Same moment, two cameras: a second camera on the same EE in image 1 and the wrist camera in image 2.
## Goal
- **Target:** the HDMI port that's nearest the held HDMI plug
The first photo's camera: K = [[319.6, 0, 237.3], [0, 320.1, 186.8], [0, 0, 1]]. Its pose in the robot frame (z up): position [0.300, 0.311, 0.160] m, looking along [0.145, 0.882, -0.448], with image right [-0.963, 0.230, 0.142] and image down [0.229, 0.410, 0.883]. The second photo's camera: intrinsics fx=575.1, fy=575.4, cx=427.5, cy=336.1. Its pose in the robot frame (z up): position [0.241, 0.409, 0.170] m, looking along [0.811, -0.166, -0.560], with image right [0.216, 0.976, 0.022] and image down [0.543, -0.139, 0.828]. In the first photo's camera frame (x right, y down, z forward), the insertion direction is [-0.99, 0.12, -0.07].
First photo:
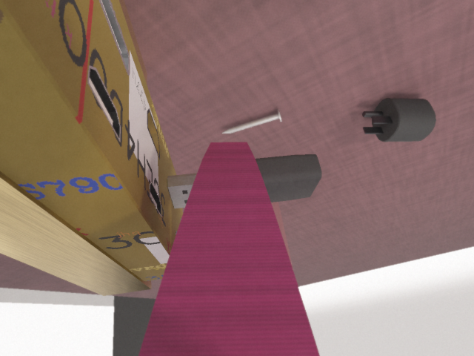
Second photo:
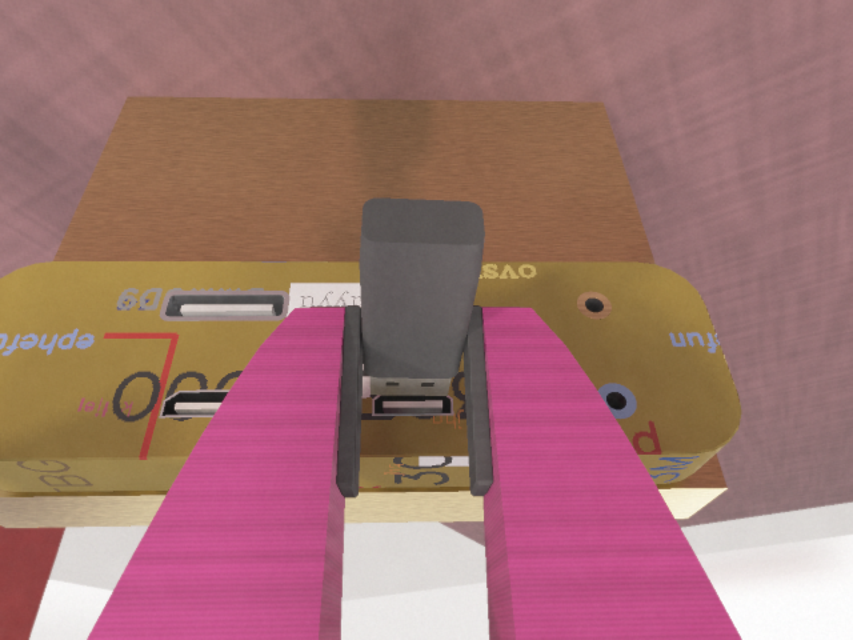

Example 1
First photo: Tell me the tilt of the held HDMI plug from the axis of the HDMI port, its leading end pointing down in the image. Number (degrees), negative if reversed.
-1
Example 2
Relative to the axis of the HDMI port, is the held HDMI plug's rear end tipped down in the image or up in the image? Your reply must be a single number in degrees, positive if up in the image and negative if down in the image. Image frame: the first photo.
-1
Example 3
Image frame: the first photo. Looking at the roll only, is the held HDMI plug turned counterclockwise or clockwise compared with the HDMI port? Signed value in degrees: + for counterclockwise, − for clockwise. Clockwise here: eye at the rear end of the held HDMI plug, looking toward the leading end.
0
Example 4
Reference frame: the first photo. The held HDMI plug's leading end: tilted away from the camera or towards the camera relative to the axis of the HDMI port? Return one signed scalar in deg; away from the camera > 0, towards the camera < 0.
-2
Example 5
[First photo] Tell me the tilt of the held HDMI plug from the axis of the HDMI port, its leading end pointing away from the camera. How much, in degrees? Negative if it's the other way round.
-2
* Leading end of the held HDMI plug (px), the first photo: (170, 191)
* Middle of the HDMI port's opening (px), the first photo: (155, 198)
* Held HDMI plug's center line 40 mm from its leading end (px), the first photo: (307, 177)
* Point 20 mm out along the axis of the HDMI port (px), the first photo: (226, 189)
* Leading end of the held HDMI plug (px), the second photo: (409, 385)
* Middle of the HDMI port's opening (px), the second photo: (412, 402)
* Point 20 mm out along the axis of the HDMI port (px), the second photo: (413, 343)
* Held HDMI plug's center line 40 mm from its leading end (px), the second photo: (422, 229)
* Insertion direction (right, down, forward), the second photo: [-0.03, 0.56, 0.83]
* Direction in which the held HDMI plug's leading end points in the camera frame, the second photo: [-0.07, 0.56, 0.82]
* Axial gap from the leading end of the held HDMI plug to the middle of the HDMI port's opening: 4 mm
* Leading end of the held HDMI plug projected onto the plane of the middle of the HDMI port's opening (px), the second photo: (409, 396)
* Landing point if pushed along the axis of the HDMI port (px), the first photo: (155, 193)
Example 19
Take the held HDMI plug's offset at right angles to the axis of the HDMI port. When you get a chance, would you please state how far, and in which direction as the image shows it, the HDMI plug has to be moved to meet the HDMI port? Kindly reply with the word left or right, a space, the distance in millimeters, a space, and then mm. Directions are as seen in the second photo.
right 1 mm
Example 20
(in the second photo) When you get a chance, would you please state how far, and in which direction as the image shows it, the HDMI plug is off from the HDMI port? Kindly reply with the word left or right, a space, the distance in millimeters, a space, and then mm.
left 1 mm
